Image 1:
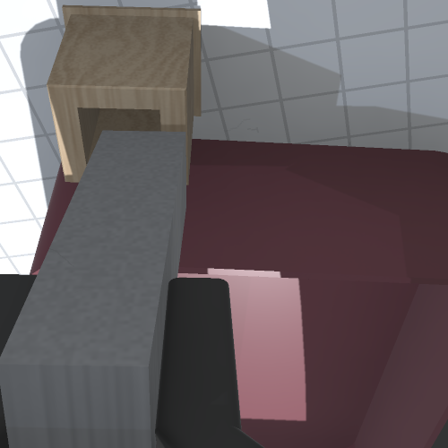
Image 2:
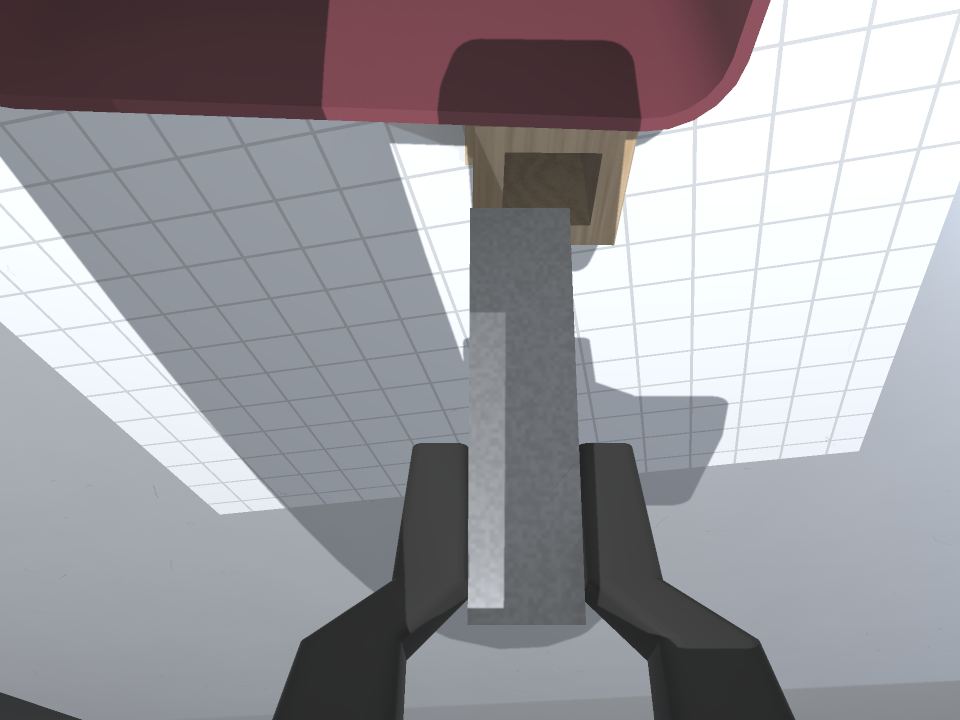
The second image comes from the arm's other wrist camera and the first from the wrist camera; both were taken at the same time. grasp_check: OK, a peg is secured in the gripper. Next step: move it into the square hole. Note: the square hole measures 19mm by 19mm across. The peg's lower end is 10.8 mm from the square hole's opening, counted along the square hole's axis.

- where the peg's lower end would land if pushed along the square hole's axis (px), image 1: [150, 136]
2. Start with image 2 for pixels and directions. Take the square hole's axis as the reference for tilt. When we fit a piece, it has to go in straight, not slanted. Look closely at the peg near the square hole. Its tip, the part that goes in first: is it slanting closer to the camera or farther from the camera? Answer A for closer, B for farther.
A
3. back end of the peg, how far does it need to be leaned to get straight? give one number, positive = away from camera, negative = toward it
-19°
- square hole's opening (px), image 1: [121, 139]
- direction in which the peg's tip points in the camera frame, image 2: [0.00, -0.95, 0.31]
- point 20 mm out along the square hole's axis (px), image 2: [555, 261]
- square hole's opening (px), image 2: [549, 190]
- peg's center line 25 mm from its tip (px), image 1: [130, 226]
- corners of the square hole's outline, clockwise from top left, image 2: [504, 152], [602, 153], [590, 225], [501, 224]
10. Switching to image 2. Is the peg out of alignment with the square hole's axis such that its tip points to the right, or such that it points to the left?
right
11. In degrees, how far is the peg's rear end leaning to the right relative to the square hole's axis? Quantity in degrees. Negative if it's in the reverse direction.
-2
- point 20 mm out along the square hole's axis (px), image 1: [109, 201]
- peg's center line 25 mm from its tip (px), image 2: [519, 351]
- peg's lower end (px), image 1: [145, 168]
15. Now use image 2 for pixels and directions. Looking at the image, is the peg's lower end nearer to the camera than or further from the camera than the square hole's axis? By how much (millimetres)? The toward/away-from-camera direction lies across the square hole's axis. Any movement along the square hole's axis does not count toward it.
further, 0.3 mm
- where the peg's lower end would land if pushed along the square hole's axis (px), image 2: [515, 194]
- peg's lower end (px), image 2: [517, 231]
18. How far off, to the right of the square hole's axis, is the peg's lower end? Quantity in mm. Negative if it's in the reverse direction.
-6.9
